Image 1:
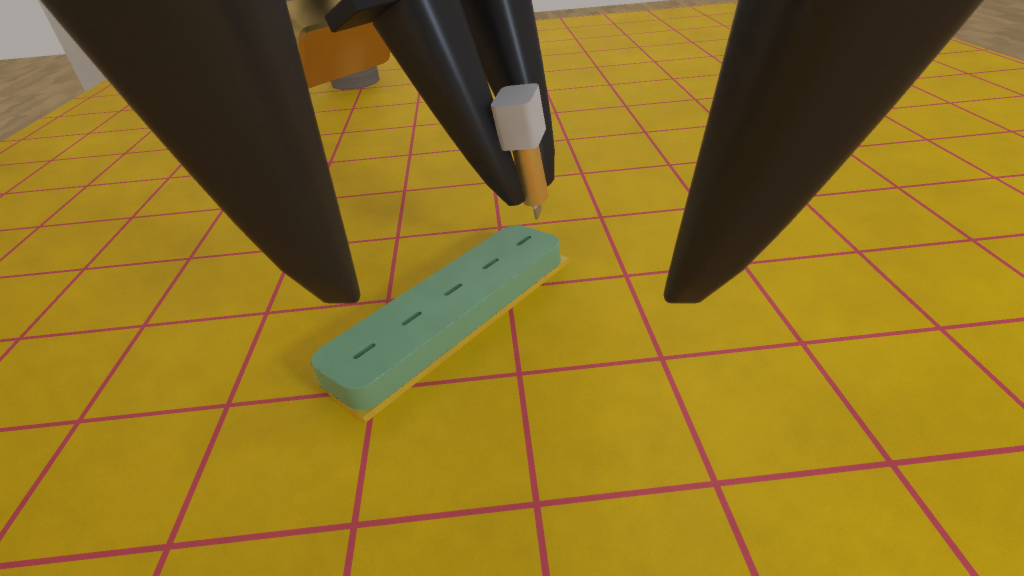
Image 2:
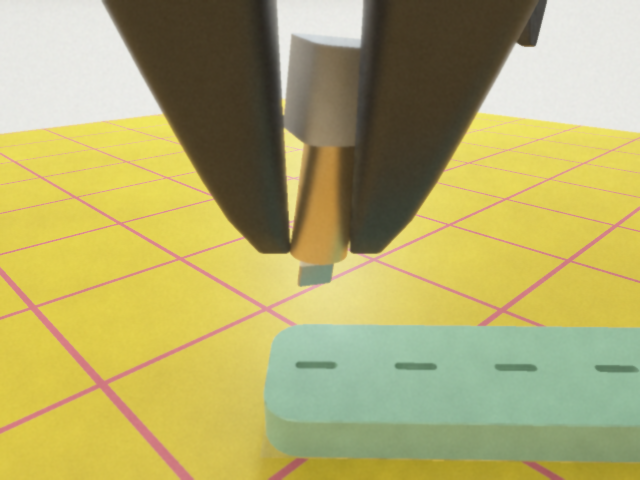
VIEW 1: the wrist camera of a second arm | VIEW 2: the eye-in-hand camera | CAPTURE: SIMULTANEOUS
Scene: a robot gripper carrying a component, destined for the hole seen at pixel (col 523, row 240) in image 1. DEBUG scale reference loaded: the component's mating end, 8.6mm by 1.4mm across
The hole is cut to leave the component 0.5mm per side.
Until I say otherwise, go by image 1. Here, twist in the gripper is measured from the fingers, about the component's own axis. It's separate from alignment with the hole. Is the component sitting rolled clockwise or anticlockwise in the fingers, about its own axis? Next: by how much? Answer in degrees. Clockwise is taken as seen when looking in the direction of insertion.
24 degrees anticlockwise

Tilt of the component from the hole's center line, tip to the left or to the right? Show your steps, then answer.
Tip at [538, 214]
50 mm back along its center line: [516, 103]
If it were straight, that would be at [526, 97]
The difference has a component of 10.5 px to the left
At about 2.63 px/mm, that's 10.5 / 2.63 = 4.0 mm
Its rear end leans asin(4.0 / 50) = 5° that way, so its tip points to the right
Final answer: right

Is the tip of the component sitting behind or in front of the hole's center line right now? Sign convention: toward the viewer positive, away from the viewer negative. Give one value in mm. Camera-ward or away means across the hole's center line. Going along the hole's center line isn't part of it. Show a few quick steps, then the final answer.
Image 1: tip at [538, 214], hole at [523, 240]
Image 2: tip at [314, 283], hole at [316, 365]
Let g be the gap along the axis, d the offset away from image 1's camera, and s the offset to the right in image 1
s ≈ 7.9 mm
In image 1 it looks 10.6 mm out along the axis: 0.87 g + 0.49 d - 0.01 s = 10.6
In image 2 it looks 18.5 mm out along the axis: 0.76 g - 0.43 d + 0.5 s = 18.5
Solving: g = 15.7 mm, d = -6.1 mm
Final answer: 6.1

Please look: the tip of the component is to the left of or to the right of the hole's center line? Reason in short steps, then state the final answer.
Tip at [538, 214], hole at [523, 240]
Gap along the axis ≈ 15.8 mm
Pushed straight in, it lands at [541, 245]
Its miss has a component of 17.3 px to the right
Scale that way ≈ 2.21 px/mm
Offset = 17.3 / 2.21 = 7.8 mm
Final answer: right

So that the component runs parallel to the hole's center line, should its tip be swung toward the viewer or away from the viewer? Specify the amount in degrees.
6 degrees toward

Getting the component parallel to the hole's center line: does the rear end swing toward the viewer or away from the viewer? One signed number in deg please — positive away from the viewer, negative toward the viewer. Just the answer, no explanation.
6

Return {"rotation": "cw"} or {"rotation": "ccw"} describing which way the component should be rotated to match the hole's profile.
{"rotation": "cw"}
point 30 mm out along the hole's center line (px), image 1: [516, 179]
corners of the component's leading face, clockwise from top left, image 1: [539, 208], [541, 208], [538, 219], [535, 219]
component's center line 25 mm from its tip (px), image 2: [328, 183]
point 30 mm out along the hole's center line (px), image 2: [315, 250]
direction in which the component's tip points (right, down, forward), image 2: [-0.12, 0.89, 0.45]
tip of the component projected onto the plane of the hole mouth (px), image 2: [314, 337]
